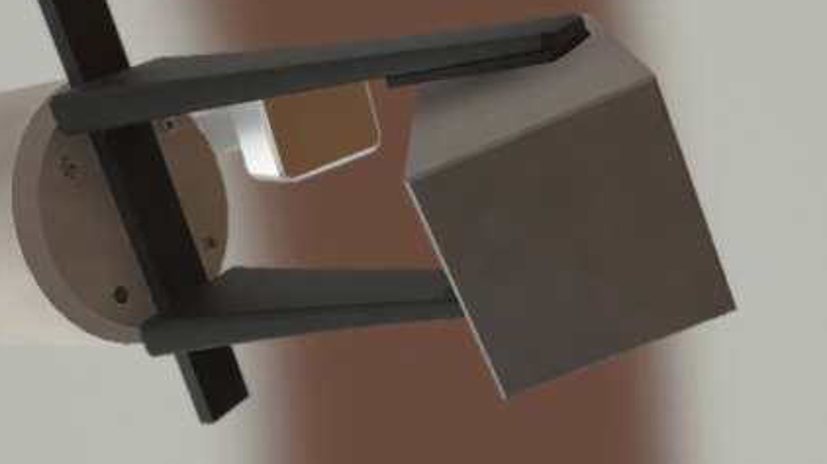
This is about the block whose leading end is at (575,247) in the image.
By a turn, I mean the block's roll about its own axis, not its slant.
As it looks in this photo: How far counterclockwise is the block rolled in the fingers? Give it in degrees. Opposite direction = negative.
9
